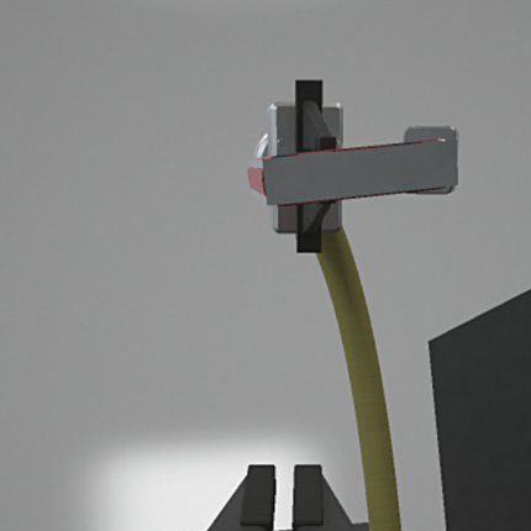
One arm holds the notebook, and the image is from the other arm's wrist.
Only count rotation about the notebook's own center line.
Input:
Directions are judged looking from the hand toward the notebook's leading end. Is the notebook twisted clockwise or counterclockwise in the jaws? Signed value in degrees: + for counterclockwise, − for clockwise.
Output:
-5
